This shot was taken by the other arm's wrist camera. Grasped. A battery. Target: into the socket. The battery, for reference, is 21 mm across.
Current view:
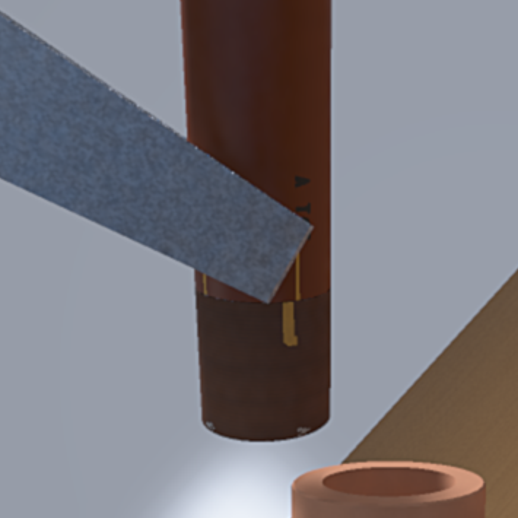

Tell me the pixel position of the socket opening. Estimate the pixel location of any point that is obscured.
(390, 480)
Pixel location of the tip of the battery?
(267, 417)
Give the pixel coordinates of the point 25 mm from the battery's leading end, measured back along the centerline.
(263, 272)
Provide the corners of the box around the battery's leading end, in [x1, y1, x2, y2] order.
[202, 394, 330, 443]
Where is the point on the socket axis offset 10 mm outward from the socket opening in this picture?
(390, 420)
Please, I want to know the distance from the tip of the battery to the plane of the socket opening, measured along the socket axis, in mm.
9.3 mm
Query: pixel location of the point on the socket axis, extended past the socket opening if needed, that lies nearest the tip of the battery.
(390, 424)
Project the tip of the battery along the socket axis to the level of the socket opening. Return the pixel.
(267, 472)
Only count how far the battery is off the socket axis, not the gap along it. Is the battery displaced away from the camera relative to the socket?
Yes
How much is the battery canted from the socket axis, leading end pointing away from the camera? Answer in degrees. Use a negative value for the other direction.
14
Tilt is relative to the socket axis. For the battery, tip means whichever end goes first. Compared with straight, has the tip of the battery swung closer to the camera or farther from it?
farther
